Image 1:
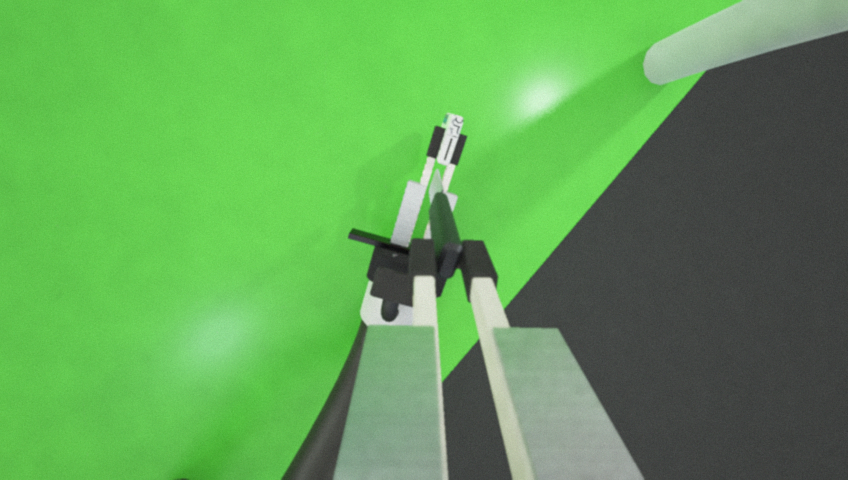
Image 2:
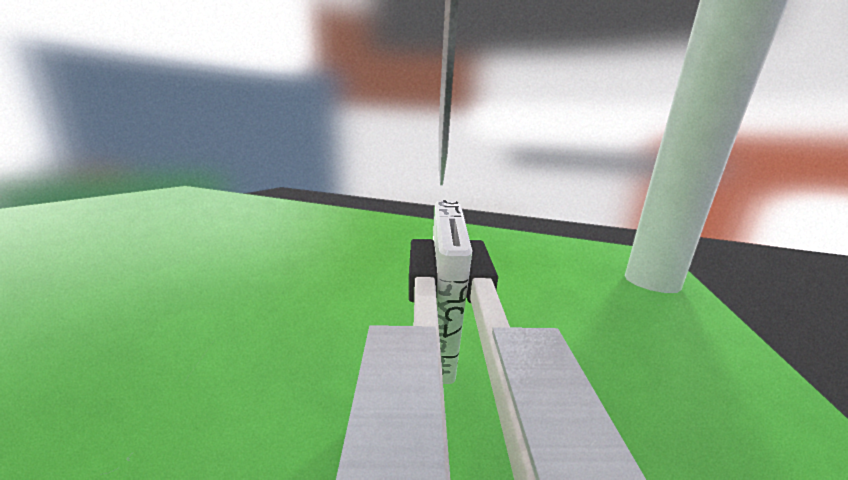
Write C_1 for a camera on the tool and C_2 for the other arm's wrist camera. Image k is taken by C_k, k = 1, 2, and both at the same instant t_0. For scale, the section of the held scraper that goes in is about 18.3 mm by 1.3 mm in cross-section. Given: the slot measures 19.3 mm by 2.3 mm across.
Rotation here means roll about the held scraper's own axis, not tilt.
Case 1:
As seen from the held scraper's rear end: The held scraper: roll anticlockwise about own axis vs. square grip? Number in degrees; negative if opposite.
-16

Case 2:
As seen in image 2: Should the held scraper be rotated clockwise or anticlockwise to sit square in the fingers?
anticlockwise
